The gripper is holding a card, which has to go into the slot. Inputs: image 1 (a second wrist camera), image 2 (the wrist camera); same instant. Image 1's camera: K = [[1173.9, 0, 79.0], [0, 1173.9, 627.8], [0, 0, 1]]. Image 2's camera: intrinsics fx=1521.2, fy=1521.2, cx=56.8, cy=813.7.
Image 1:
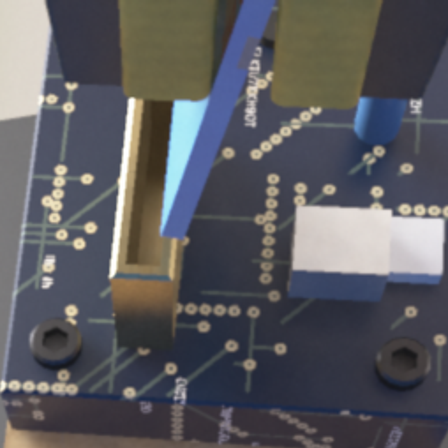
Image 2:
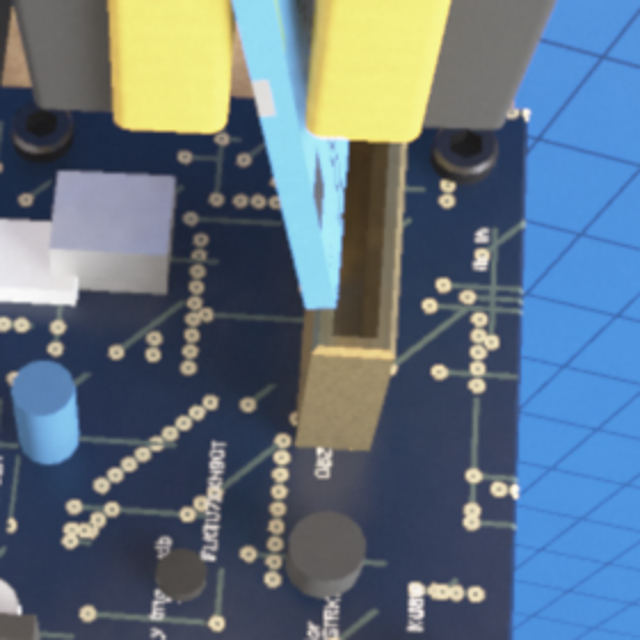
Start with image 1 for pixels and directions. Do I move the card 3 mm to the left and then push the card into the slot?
No. Tilt the card's rear end 13° to the left and 2° nearer to the camera, pivoting on its leading end. Then make that move, and push it straight in.
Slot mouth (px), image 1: (154, 150)
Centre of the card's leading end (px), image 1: (182, 132)
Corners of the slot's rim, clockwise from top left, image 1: (149, 41), (182, 42), (160, 266), (125, 264)
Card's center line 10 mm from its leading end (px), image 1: (208, 52)
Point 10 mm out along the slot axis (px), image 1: (152, 77)
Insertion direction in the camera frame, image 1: [0.08, 0.26, 0.96]
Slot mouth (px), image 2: (364, 188)
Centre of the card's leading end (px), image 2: (332, 159)
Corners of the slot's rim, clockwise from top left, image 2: (351, 46), (394, 48), (378, 338), (331, 336)
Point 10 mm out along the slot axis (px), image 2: (384, 91)
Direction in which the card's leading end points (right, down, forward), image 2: [0.28, 0.22, 0.93]
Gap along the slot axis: 3 mm
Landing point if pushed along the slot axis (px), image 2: (328, 186)
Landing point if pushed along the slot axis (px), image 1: (182, 152)
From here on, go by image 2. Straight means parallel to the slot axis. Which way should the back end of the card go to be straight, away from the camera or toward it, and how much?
Away from the camera, 5 degrees.
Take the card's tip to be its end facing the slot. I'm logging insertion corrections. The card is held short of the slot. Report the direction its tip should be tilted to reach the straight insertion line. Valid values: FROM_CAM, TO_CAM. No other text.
TO_CAM
